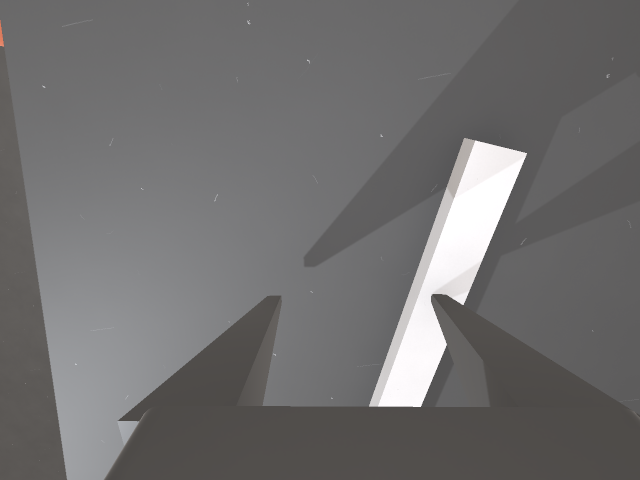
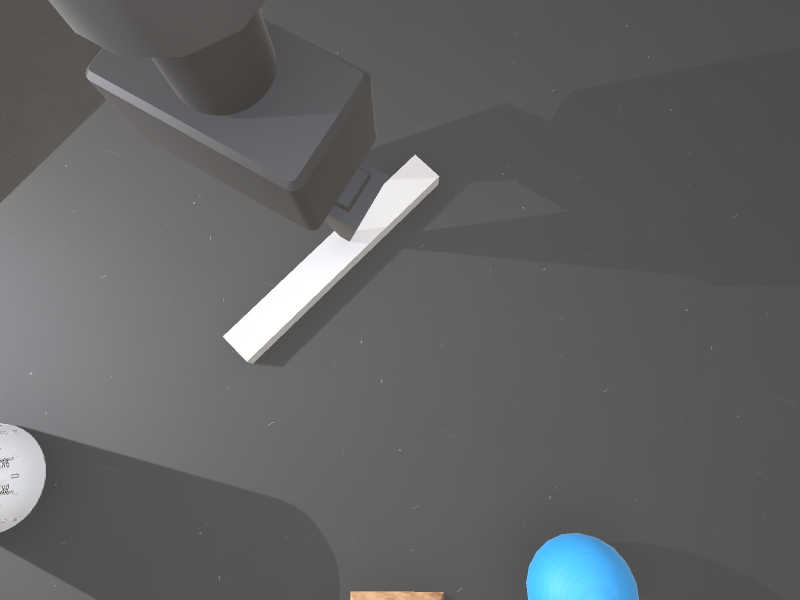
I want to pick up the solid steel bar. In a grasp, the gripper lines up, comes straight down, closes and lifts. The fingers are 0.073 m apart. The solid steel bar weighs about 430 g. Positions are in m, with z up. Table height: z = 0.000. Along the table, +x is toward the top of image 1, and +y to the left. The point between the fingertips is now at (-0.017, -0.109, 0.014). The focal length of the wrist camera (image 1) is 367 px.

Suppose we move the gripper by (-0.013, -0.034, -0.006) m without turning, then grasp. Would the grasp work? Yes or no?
Yes

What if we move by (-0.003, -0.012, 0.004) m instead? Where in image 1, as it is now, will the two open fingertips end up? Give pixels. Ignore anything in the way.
(304, 308) and (457, 307)

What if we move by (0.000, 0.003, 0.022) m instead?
(267, 323) and (436, 322)

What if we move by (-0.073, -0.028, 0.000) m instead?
(335, 414) and (467, 414)
